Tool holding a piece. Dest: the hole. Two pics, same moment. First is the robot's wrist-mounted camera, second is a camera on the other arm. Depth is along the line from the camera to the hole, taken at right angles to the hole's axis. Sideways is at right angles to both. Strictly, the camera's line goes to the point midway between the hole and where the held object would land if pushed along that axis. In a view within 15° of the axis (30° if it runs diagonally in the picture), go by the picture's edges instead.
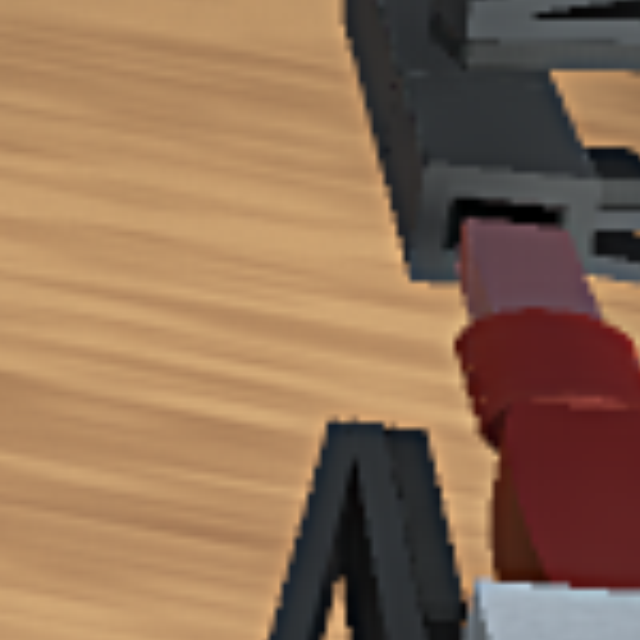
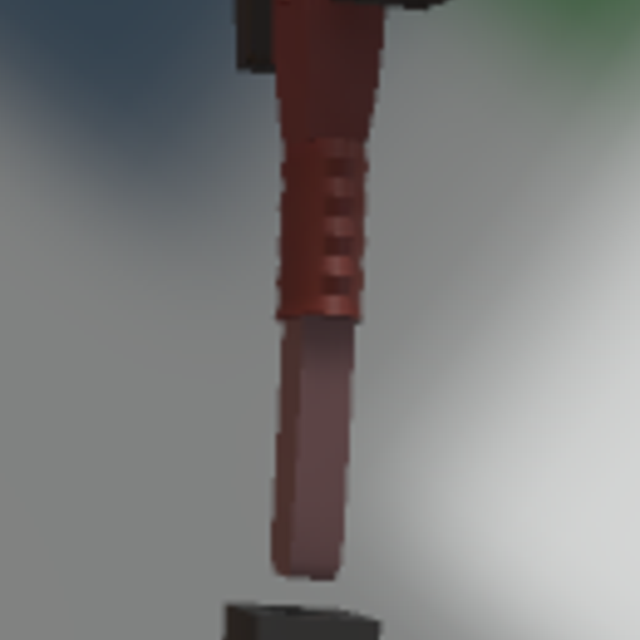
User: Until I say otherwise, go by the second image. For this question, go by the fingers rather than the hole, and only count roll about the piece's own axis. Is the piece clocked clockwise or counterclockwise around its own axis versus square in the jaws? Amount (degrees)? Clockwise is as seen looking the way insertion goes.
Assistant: clockwise, 3°
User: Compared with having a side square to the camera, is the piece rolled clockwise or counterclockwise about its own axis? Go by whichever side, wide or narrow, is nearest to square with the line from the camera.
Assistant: counterclockwise
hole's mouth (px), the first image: [504, 231]
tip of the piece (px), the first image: [509, 243]
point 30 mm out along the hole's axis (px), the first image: [582, 462]
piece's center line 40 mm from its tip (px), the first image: [623, 576]
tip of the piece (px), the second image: [303, 577]
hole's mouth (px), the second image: [300, 611]
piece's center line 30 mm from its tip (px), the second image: [326, 80]
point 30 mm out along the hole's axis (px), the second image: [321, 112]
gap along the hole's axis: 2.0 mm
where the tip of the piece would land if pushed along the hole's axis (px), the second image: [301, 611]
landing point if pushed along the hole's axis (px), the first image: [504, 230]
